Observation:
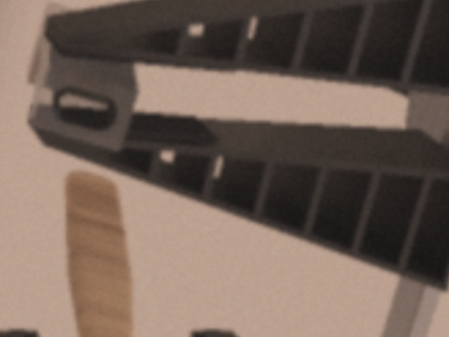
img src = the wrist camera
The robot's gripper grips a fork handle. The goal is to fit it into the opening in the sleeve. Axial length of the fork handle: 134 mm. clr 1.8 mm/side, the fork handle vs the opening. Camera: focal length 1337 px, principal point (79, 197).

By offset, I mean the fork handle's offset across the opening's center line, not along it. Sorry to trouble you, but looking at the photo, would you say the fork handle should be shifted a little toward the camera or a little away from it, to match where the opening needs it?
toward

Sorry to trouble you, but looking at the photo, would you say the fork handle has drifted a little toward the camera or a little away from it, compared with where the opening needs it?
away

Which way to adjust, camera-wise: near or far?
Near.

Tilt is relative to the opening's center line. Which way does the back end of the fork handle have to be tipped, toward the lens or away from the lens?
Away from the lens

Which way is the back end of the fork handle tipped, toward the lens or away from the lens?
Toward the lens
